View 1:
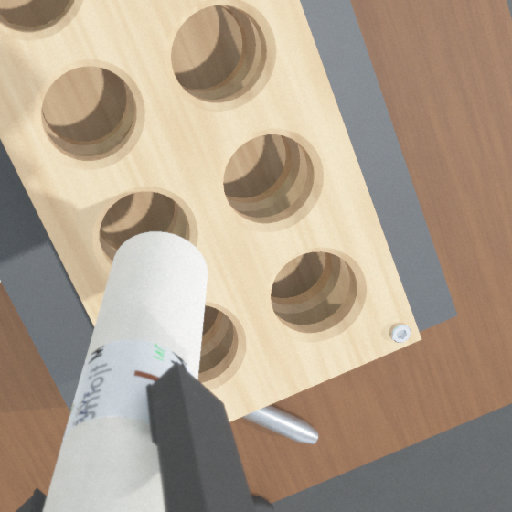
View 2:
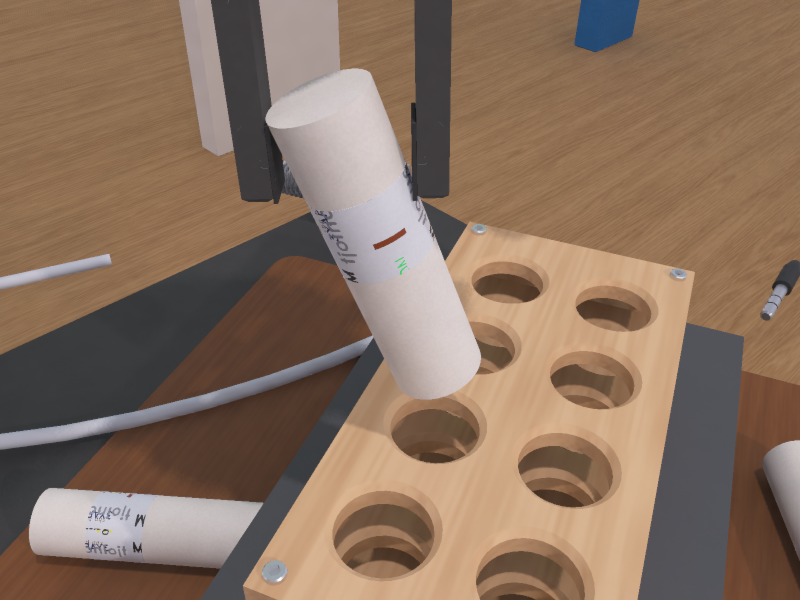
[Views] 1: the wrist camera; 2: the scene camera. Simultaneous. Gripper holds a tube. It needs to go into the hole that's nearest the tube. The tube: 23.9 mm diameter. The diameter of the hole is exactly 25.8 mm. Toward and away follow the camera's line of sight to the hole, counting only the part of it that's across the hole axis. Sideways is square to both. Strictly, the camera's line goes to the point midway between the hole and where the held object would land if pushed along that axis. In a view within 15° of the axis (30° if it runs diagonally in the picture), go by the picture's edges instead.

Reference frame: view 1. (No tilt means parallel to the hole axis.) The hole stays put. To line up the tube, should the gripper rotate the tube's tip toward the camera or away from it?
Rotate the tip 9° away from the camera.
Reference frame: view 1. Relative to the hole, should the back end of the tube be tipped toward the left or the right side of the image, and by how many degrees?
Toward the right side, 19 degrees
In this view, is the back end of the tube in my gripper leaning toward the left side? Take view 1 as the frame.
Yes
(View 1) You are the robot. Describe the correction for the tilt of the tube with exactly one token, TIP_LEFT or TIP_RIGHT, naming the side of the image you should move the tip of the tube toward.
TIP_LEFT
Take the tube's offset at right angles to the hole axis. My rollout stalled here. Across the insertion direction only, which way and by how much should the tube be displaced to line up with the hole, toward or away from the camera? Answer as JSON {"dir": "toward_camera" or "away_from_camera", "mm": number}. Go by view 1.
{"dir": "toward_camera", "mm": 1}
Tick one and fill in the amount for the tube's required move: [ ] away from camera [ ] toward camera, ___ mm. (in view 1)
Toward camera, 1 mm
